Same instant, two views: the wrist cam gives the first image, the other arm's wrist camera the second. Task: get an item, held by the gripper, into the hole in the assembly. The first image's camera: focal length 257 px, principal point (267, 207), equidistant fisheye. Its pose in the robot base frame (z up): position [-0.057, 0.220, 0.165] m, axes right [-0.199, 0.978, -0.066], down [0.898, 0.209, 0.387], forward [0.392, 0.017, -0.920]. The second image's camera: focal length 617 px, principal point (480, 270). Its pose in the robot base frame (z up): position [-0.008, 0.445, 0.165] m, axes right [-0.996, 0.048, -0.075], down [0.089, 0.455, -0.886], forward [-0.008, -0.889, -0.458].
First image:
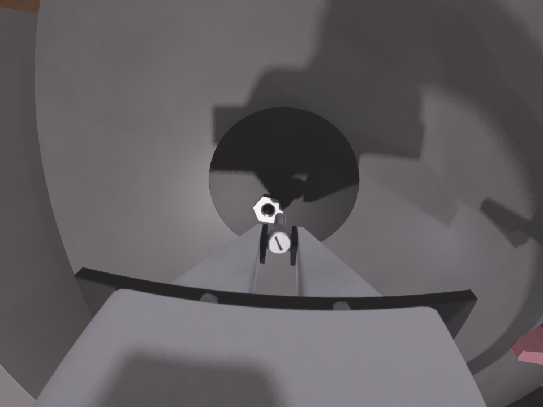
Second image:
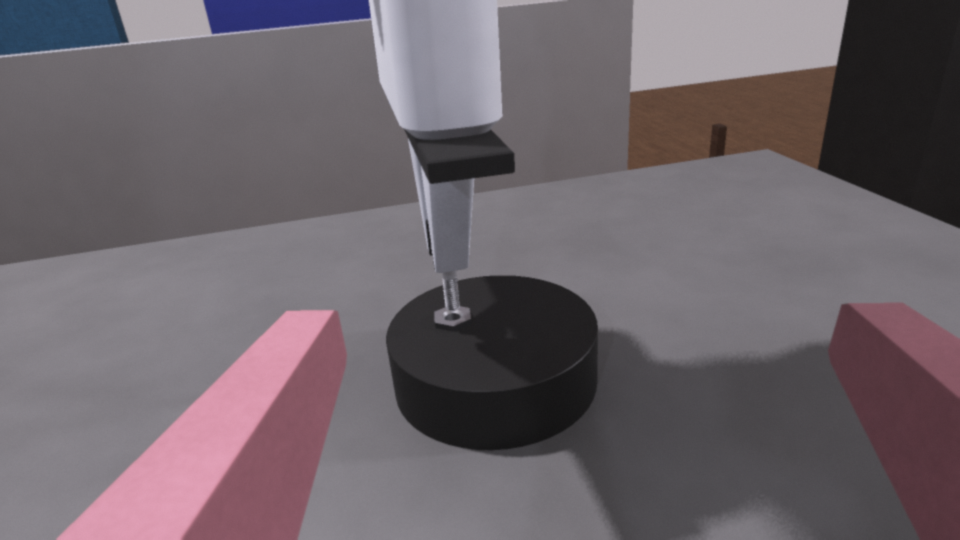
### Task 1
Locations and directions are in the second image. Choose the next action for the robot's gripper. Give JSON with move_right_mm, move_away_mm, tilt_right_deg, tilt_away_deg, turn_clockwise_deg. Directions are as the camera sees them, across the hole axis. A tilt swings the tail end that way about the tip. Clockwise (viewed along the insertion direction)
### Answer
{"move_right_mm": -0.6, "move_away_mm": 7.0, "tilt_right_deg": 0, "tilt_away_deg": 0, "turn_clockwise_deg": 0}
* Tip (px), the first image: (280, 217)
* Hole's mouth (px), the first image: (268, 210)
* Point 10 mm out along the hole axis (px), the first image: (266, 217)
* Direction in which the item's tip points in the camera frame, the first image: [0.06, -0.38, 0.92]
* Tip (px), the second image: (452, 307)
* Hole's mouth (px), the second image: (452, 315)
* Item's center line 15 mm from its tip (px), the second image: (449, 274)
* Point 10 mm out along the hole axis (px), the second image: (450, 294)
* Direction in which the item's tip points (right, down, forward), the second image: [0.07, 0.88, 0.46]
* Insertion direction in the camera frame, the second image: [0.08, 0.89, 0.46]
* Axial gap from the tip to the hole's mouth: 7.7 mm
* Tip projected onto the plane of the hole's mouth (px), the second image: (454, 323)
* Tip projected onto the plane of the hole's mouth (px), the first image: (280, 211)
